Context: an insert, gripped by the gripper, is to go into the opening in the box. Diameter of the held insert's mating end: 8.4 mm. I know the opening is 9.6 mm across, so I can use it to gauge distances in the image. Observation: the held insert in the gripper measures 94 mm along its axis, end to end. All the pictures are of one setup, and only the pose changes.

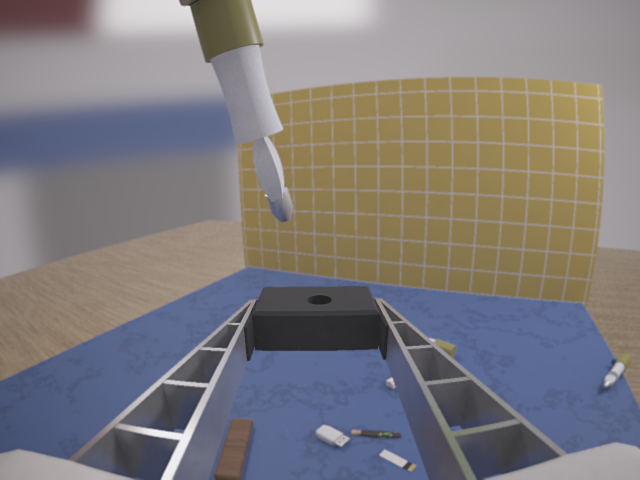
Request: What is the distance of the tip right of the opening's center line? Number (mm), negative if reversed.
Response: -12.4
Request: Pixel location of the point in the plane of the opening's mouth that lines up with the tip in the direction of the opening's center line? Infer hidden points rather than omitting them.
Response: x=287, y=296

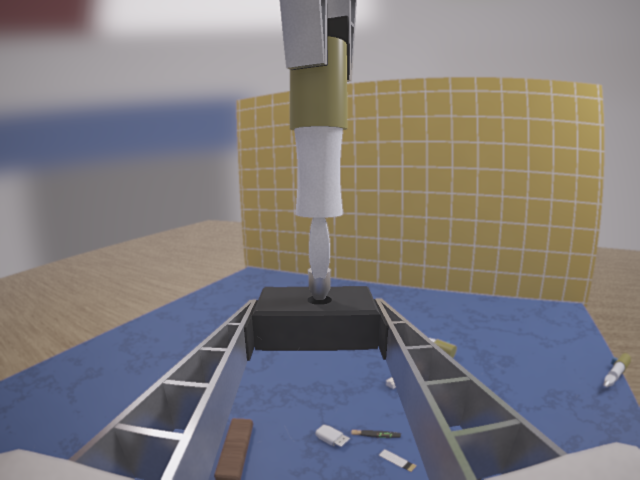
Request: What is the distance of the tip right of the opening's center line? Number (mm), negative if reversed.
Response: 0.0
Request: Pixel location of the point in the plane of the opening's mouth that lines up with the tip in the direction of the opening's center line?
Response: x=319, y=299

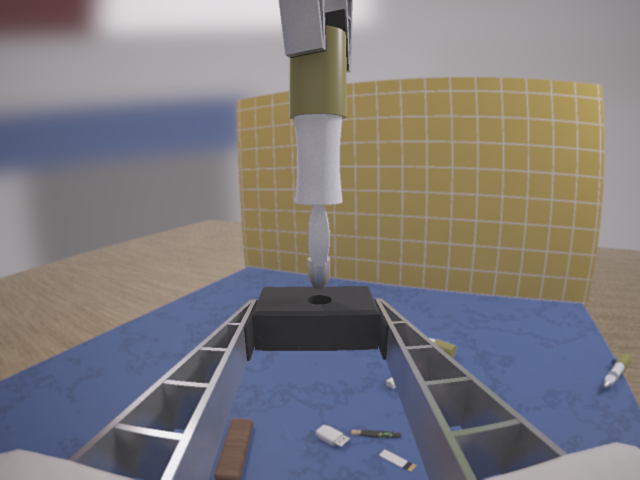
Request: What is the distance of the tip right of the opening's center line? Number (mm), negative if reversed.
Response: -0.1
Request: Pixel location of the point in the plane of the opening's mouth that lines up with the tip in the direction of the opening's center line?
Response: x=319, y=299

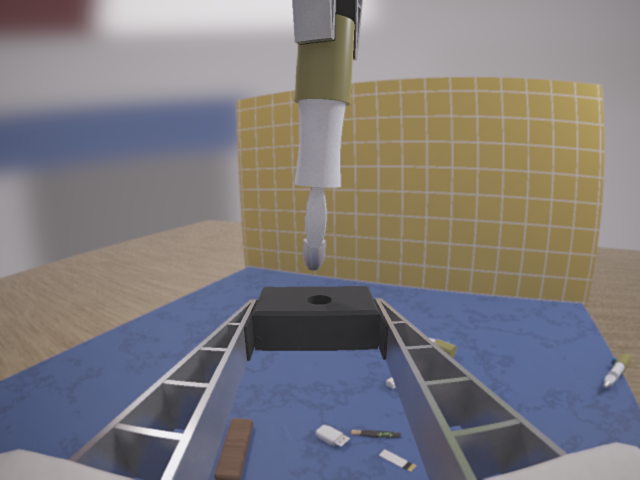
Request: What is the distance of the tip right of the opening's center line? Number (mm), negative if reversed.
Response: -2.4
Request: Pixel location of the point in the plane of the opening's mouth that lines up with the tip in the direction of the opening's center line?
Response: x=313, y=294

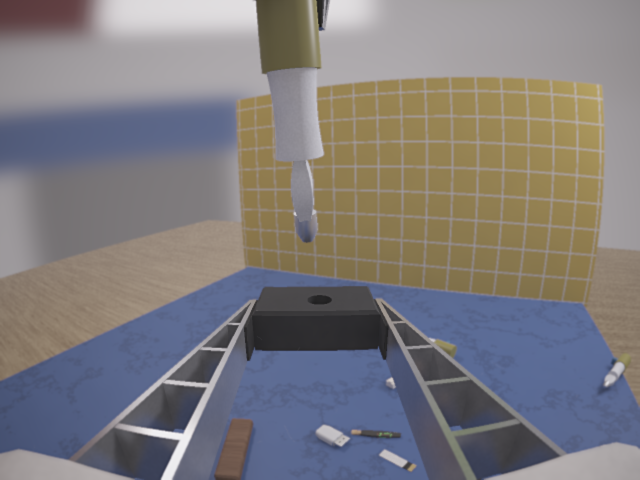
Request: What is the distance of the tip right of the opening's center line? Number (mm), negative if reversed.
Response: -4.3
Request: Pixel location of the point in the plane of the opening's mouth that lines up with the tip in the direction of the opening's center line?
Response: x=308, y=294

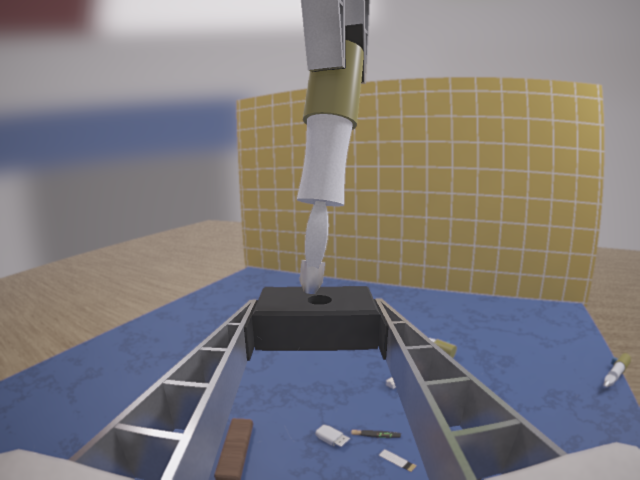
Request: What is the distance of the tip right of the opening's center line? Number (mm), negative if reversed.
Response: -3.6
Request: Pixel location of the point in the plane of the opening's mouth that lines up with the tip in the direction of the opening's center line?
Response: x=310, y=308

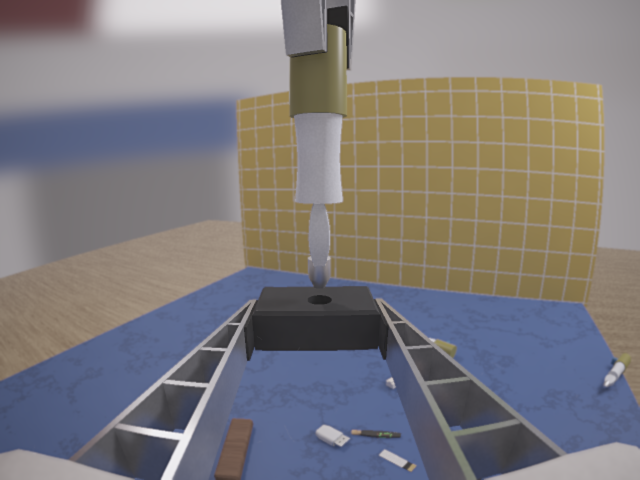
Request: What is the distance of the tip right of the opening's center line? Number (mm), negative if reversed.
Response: 0.0
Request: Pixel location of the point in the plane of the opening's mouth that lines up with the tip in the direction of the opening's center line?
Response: x=319, y=299

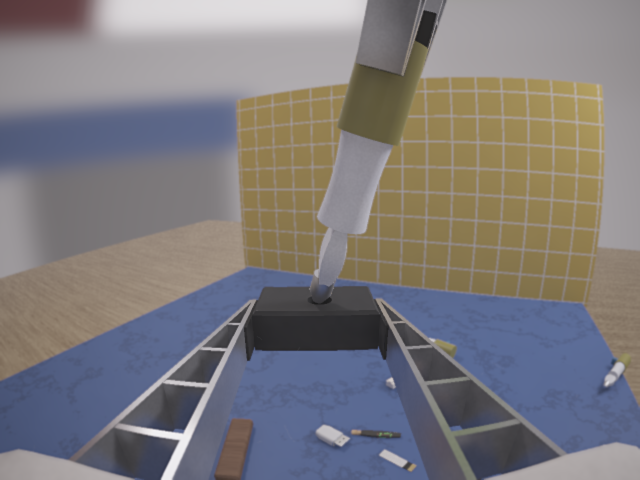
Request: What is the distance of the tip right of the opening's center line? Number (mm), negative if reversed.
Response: -0.7
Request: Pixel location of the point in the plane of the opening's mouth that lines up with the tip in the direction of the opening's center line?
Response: x=317, y=302
